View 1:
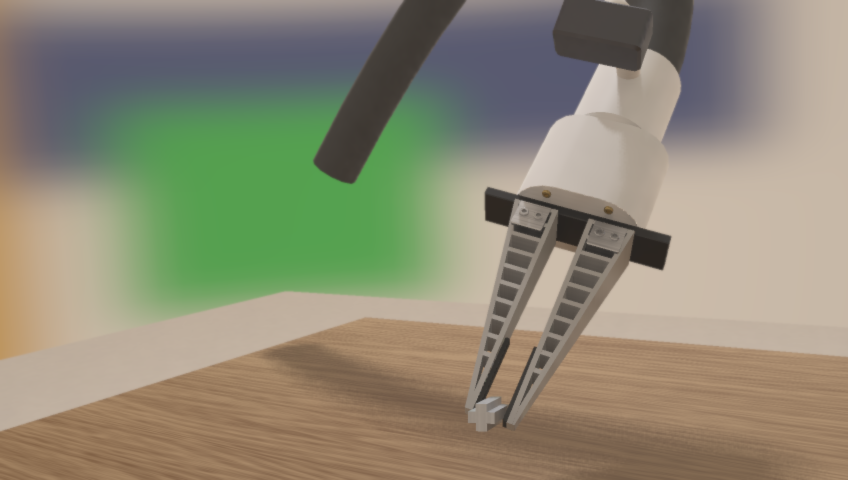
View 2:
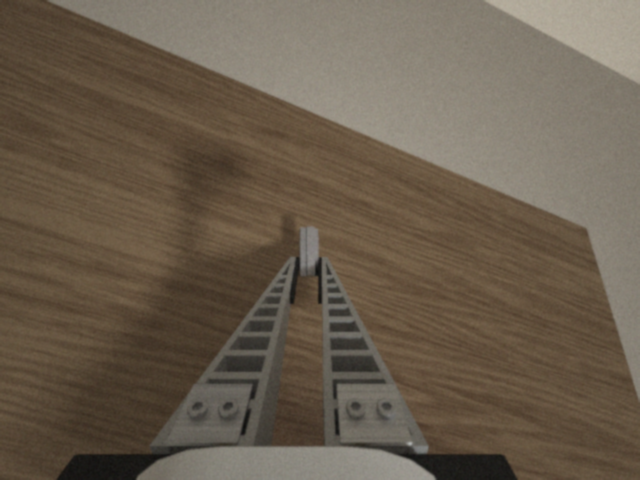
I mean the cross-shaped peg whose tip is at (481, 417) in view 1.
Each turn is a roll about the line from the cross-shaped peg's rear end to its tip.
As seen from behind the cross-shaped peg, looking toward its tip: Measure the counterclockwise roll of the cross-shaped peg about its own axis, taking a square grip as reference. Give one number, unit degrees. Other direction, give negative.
-17
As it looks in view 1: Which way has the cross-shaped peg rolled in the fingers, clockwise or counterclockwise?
Counterclockwise
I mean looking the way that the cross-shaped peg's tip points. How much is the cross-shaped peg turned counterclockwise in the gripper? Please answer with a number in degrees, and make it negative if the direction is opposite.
-17
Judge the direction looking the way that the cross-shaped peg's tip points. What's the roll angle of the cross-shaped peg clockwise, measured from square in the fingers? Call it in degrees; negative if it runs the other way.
17
